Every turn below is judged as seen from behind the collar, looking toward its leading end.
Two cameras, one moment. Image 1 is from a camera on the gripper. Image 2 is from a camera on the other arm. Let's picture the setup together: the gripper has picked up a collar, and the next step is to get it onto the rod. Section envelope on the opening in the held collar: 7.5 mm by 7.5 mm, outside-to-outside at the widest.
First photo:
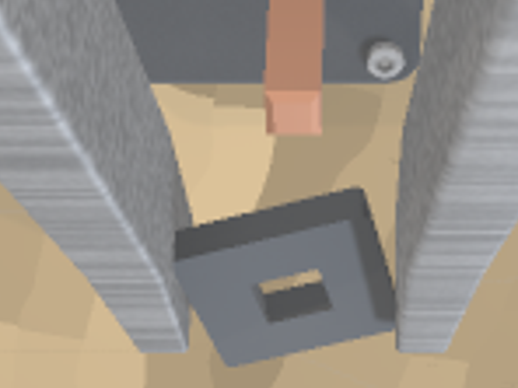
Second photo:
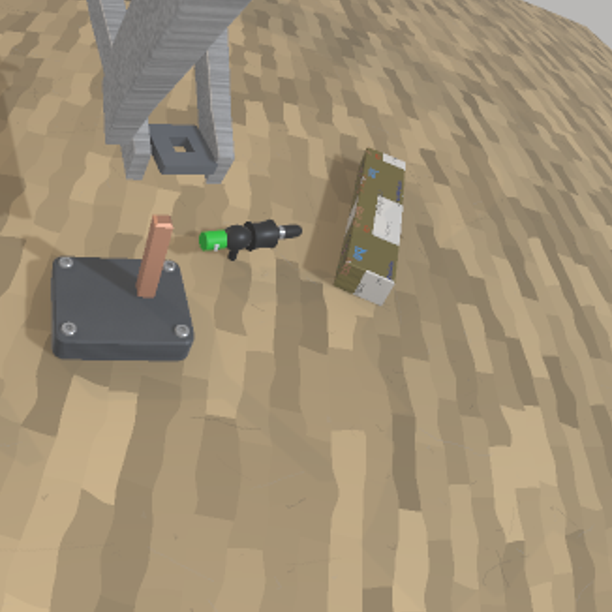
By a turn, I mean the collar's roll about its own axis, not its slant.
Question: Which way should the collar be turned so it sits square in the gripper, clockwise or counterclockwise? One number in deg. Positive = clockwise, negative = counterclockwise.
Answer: 12
